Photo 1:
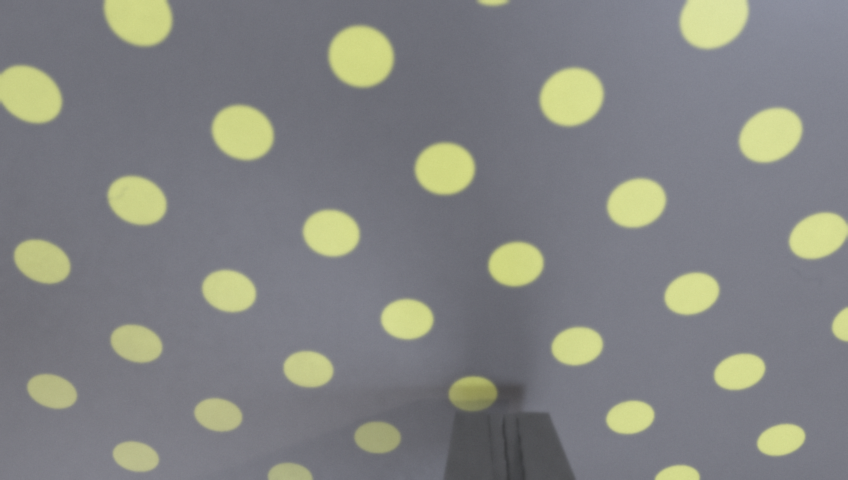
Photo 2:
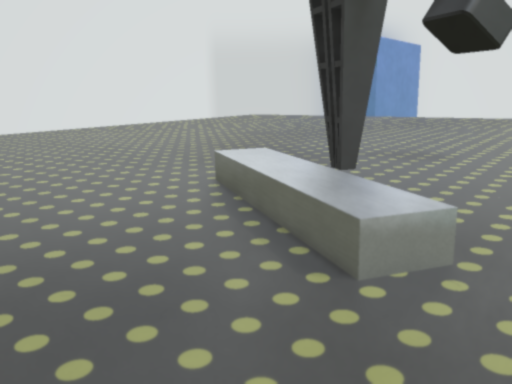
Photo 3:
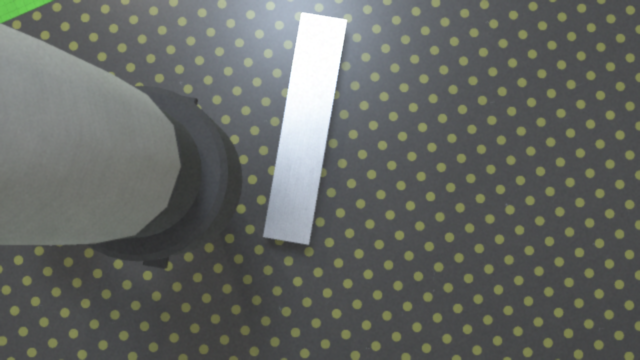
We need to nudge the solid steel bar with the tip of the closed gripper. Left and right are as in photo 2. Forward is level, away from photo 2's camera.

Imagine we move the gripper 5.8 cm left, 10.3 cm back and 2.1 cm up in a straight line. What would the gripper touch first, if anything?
The solid steel bar
